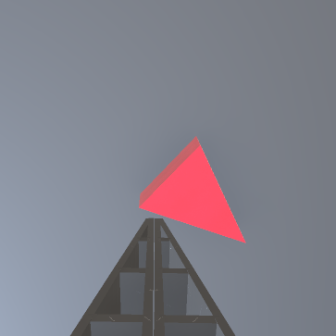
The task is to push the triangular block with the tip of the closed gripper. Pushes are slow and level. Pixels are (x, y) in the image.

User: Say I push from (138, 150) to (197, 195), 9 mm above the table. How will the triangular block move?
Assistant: It slides along with almost no turn.
